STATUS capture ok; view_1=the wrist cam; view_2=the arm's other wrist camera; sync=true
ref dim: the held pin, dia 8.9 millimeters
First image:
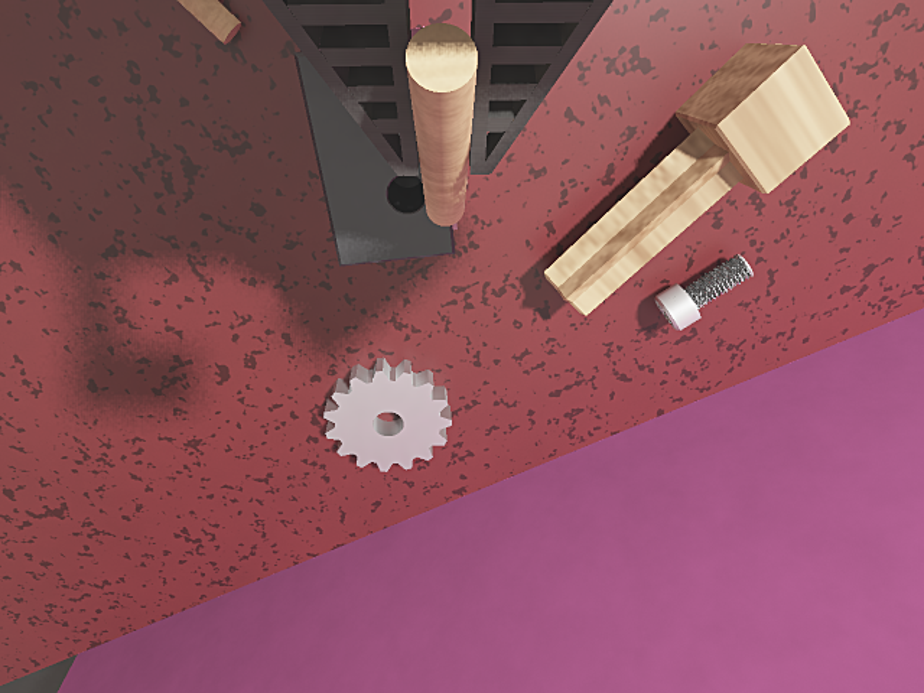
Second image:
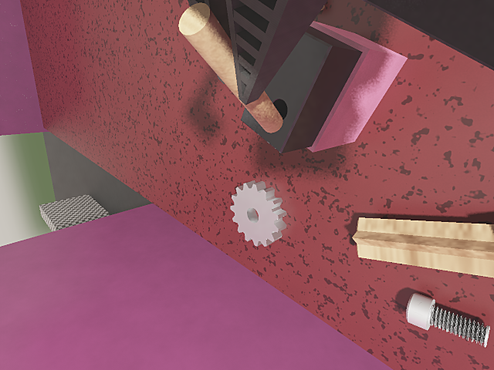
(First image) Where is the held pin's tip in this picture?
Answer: x=445, y=207

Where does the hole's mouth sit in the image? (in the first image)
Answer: x=406, y=194

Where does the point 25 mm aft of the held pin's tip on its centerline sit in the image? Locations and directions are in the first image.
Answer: x=444, y=165

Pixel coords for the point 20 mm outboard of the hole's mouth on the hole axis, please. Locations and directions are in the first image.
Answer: x=406, y=218

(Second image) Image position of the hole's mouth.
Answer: x=278, y=110

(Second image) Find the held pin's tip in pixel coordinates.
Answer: x=272, y=122

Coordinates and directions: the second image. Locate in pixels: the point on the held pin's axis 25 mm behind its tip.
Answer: x=249, y=92

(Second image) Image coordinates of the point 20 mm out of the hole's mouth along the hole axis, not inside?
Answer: x=248, y=112

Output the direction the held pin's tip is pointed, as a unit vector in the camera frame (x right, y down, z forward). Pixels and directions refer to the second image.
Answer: [0.40, 0.24, 0.89]

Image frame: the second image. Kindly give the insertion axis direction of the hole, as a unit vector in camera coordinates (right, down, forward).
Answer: [0.70, -0.22, 0.68]

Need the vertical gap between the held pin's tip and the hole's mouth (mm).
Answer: 14

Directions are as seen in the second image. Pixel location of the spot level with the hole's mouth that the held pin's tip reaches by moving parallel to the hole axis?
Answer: x=292, y=120

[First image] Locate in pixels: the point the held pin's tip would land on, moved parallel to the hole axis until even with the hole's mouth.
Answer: x=442, y=192

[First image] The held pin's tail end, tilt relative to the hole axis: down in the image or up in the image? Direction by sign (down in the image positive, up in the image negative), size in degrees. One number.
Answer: -34

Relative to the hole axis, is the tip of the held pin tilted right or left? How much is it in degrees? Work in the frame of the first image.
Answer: 2° right

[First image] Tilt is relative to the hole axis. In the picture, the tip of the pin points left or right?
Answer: right

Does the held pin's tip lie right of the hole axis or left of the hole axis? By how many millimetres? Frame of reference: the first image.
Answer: 9 mm right

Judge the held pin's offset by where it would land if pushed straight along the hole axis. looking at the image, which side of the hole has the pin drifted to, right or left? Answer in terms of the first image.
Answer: right
